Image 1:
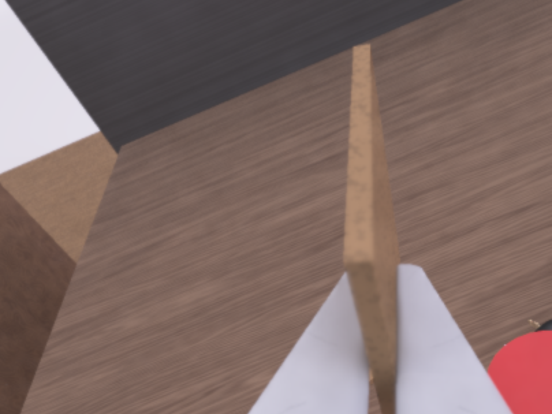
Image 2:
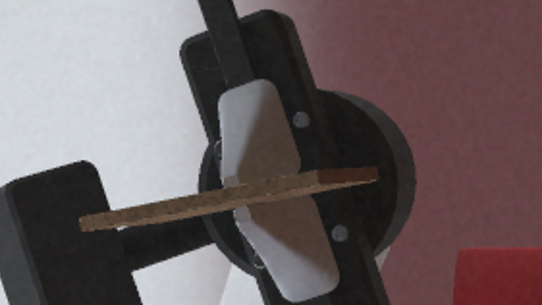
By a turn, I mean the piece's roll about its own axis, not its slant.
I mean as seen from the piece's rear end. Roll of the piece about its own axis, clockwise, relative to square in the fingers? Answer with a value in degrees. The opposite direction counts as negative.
-8
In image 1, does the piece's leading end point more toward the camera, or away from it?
Away
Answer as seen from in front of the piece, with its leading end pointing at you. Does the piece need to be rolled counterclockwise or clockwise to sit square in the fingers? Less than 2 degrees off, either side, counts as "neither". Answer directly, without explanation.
Counterclockwise
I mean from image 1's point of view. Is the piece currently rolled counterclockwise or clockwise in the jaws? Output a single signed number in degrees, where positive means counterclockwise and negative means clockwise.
8
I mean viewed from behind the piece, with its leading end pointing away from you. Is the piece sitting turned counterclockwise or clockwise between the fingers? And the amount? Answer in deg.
8 degrees counterclockwise
